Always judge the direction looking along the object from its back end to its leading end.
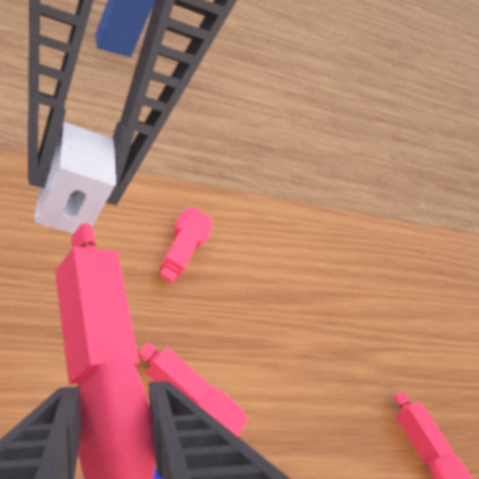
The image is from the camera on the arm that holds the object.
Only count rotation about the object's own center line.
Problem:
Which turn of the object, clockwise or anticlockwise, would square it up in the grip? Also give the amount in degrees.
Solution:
Anticlockwise, 28.1 deg
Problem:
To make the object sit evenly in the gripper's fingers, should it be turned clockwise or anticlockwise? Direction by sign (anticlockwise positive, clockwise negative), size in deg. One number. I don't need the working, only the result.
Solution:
28.1
